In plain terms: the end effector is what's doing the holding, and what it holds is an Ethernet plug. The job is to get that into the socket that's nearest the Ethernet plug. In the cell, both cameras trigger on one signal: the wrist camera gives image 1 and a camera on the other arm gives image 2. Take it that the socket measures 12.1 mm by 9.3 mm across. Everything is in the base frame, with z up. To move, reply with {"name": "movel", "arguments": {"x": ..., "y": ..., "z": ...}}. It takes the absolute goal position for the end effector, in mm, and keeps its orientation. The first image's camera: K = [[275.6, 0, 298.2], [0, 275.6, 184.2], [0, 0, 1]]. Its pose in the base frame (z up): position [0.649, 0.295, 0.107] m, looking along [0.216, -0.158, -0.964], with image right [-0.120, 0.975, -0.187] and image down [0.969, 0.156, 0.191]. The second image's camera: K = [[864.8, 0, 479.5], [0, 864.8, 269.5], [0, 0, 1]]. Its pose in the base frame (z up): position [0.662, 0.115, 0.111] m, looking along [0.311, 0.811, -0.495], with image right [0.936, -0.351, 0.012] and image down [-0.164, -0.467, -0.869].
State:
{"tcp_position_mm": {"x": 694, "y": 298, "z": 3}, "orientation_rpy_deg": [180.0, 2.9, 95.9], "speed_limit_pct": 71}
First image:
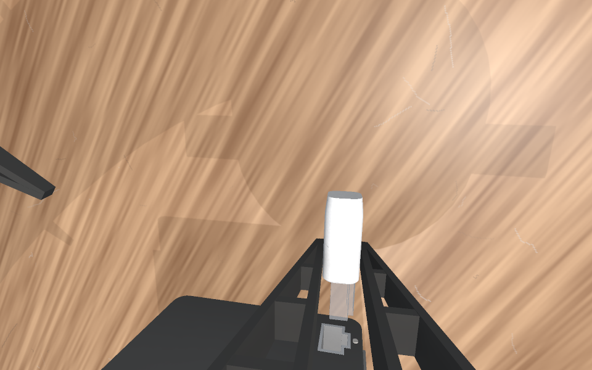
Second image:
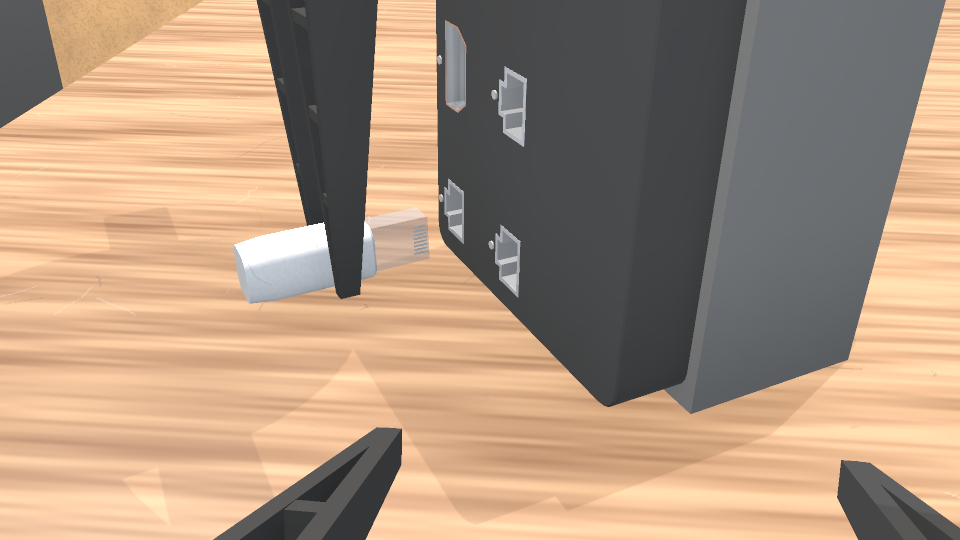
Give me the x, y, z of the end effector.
{"x": 694, "y": 298, "z": 3}
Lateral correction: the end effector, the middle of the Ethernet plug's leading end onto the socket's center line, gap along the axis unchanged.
{"name": "movel", "arguments": {"x": 694, "y": 296, "z": 8}}
